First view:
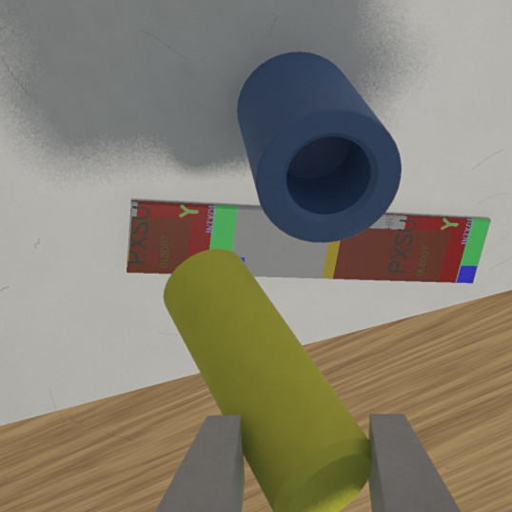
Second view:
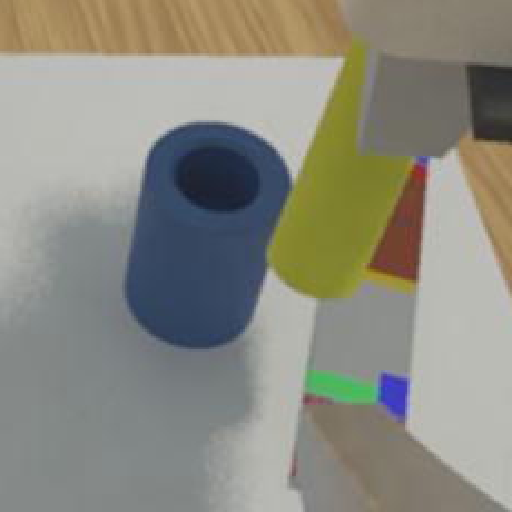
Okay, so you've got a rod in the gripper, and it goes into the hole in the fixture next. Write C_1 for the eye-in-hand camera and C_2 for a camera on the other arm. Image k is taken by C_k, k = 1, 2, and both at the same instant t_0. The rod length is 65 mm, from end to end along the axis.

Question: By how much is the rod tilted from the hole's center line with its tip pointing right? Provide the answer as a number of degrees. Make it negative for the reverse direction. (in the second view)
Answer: -4
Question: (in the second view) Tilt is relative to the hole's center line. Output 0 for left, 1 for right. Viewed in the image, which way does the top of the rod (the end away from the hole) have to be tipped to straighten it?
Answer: 0
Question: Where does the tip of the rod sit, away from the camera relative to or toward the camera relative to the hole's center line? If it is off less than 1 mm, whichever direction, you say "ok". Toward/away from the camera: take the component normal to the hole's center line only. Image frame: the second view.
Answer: toward
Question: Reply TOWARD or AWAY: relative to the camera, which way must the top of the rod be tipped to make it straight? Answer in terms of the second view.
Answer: TOWARD
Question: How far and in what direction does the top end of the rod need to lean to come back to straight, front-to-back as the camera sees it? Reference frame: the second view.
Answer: 21° toward the camera
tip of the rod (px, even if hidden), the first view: (202, 279)
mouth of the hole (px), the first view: (330, 179)
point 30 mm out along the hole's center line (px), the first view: (358, 235)
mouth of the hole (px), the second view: (218, 174)
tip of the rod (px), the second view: (309, 275)
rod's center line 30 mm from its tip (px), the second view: (353, 172)
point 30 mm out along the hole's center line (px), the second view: (237, 97)
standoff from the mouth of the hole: 9 mm
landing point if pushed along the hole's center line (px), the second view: (301, 297)
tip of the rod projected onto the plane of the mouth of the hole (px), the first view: (200, 260)
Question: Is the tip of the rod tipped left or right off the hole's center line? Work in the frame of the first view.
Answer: left
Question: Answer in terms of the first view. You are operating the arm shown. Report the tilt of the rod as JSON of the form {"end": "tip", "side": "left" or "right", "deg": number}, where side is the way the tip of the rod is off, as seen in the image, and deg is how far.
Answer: {"end": "tip", "side": "left", "deg": 17}
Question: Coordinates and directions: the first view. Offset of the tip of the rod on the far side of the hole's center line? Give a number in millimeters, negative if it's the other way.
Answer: 14
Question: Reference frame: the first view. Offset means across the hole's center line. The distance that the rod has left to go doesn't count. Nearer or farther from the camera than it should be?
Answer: farther
